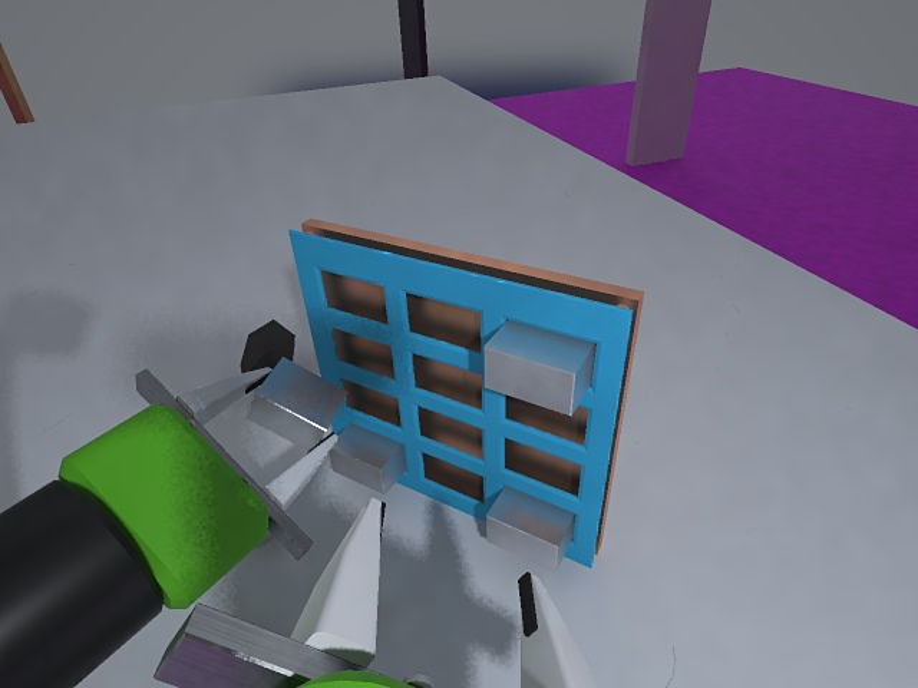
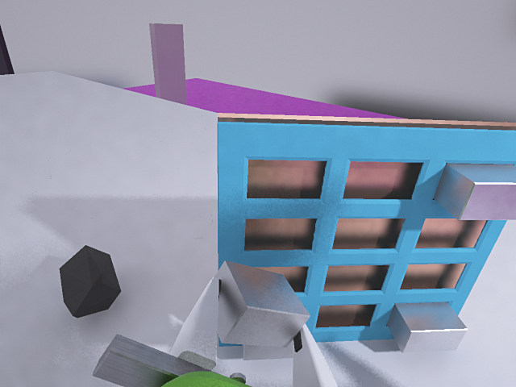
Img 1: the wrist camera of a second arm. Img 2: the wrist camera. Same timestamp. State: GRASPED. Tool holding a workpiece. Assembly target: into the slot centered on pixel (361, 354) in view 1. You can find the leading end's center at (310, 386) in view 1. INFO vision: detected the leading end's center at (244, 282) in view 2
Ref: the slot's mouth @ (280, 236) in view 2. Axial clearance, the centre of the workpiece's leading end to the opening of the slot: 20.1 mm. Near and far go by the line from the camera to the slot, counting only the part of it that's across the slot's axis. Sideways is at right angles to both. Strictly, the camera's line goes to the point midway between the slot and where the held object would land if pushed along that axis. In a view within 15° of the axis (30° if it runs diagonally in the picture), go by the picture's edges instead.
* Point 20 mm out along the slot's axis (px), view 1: (335, 376)
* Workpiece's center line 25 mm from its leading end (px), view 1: (288, 419)
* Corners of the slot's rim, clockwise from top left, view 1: (329, 327), (389, 347), (394, 382), (335, 361)
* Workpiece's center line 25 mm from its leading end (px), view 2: (265, 322)
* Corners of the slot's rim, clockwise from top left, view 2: (245, 219), (317, 219), (312, 251), (244, 252)
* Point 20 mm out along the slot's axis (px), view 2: (286, 261)
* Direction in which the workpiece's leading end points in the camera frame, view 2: [-0.39, -0.47, 0.79]
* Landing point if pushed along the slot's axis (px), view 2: (243, 256)
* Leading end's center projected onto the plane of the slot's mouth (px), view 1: (335, 365)

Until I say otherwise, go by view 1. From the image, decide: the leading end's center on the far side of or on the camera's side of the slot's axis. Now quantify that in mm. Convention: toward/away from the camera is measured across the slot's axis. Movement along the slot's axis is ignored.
Far side, 23 mm

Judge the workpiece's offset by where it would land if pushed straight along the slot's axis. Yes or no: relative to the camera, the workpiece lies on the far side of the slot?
Yes

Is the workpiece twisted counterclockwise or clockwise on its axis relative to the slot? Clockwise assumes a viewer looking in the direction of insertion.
Clockwise

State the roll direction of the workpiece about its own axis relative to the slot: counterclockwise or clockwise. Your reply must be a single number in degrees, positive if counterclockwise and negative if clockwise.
-31

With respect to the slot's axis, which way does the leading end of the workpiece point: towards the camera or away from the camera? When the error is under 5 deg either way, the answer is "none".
Away

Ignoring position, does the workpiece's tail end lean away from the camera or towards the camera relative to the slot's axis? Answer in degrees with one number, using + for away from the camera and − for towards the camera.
-12

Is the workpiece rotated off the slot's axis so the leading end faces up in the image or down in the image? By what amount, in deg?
Up, 13 deg

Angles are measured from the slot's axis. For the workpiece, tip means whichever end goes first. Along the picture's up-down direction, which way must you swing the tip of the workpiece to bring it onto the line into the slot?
Downward
